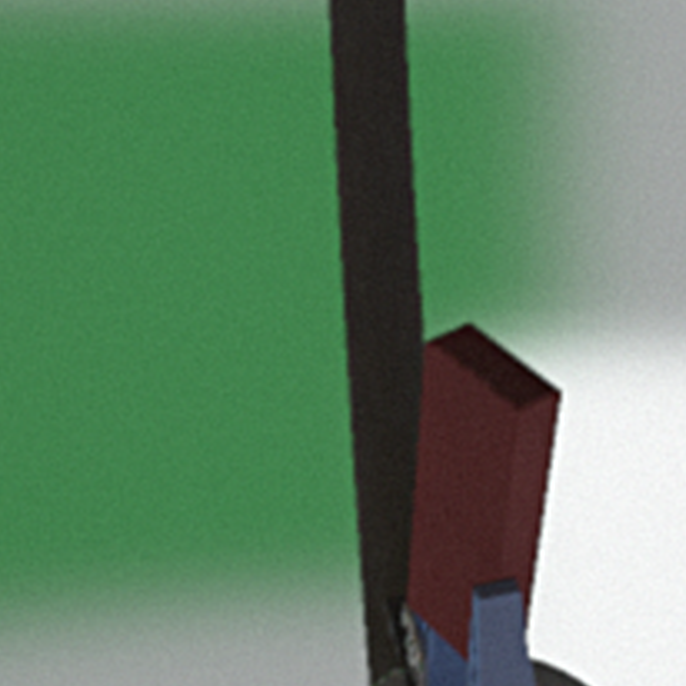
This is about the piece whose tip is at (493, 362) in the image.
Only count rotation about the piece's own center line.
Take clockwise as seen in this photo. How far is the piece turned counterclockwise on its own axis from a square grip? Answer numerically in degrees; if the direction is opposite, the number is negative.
26
